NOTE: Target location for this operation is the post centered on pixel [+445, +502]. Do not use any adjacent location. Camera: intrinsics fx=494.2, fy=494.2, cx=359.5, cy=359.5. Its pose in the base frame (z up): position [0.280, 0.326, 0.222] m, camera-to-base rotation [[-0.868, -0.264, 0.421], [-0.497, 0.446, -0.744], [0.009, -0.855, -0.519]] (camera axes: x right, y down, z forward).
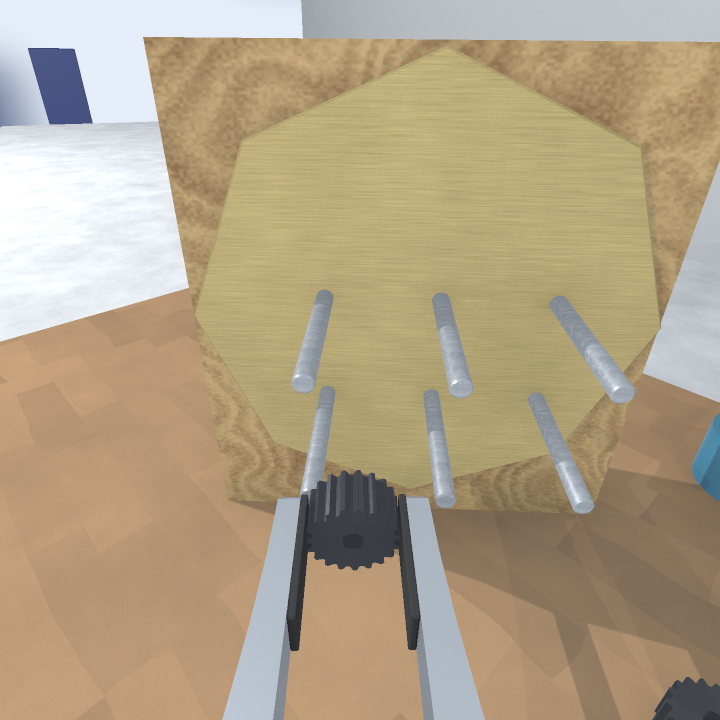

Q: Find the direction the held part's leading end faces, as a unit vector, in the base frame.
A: [0.51, -0.86, 0.04]
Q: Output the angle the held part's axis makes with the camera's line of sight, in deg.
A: 49
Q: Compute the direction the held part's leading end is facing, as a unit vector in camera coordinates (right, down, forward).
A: [-0.01, -0.55, 0.83]
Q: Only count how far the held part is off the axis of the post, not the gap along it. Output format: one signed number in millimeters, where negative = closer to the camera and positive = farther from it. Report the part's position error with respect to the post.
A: -4.2
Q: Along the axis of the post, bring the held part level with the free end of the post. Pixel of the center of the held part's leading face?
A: (353, 493)
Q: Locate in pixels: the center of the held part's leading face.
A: (352, 501)
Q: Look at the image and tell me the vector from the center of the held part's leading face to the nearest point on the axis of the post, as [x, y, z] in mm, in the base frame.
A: [-23.6, -12.2, -2.2]
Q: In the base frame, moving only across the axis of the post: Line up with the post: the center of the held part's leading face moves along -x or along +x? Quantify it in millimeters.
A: 23.6 mm -x
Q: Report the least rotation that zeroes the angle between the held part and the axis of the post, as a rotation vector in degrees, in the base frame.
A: [2, 1, -3]
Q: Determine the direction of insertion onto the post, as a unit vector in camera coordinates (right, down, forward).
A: [0.04, -0.52, 0.85]
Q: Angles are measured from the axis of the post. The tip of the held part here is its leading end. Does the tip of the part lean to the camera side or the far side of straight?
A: It leans to the camera side, by 2°.
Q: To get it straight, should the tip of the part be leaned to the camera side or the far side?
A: Lean it 2° to the far side.
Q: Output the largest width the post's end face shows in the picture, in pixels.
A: 18
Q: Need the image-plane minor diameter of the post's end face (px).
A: 12
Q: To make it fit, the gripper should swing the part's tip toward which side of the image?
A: Right
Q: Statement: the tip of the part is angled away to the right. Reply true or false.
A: false
